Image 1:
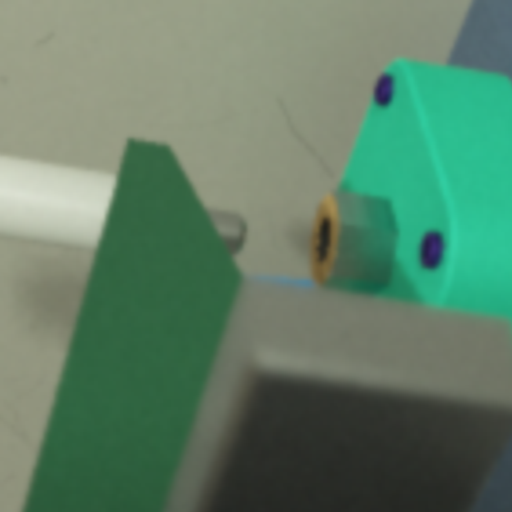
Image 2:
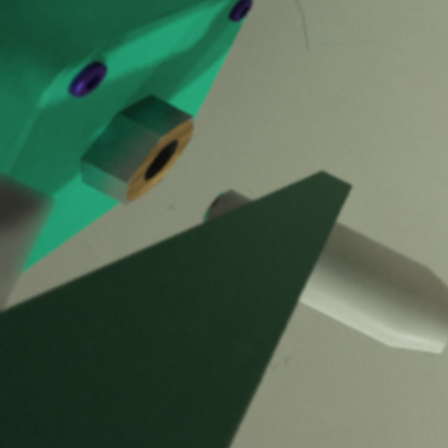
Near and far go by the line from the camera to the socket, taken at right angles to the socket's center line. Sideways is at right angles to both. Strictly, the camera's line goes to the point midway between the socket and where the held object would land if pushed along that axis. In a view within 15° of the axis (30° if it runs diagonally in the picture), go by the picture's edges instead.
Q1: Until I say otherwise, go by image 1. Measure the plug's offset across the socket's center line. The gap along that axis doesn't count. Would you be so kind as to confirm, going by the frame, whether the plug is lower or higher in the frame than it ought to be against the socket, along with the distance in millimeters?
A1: Lower, 1.0 mm
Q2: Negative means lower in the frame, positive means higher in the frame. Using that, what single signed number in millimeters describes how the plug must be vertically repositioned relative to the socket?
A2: +1.0 mm
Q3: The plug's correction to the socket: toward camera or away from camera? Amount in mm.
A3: Away from camera, 2.3 mm.
